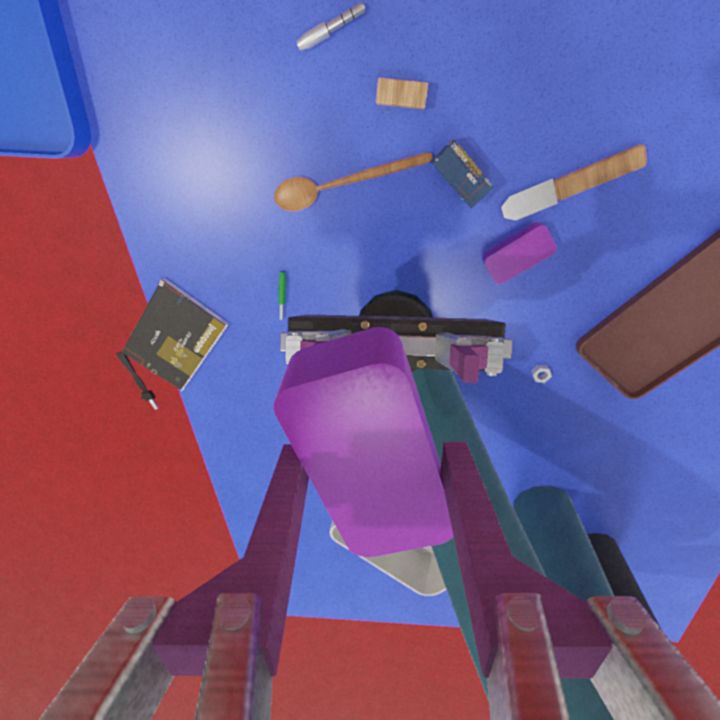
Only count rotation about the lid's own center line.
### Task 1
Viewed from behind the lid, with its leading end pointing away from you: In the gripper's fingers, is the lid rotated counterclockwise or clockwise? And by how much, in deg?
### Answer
17 deg counterclockwise
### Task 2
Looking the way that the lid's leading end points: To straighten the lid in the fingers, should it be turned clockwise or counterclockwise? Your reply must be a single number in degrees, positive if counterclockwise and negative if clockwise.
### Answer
-17
